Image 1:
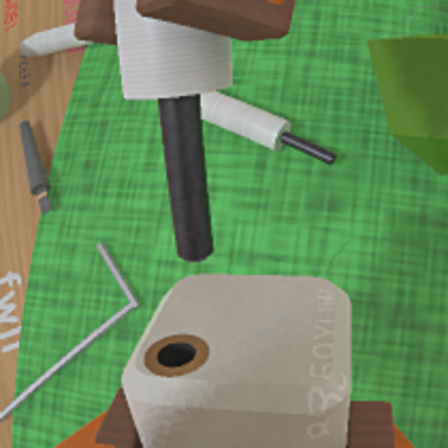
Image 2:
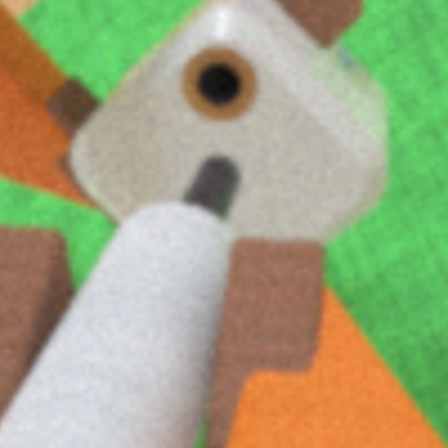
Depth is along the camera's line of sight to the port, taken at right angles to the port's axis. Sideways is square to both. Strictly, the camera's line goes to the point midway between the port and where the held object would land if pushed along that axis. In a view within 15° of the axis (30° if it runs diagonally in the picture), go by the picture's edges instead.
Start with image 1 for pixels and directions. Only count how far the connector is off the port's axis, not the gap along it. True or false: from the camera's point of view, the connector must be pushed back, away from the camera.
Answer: False

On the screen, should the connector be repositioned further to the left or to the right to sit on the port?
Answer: It should be repositioned further to the left.

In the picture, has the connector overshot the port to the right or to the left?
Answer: It has overshot to the right.

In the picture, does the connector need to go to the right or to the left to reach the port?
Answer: It needs to go to the left.
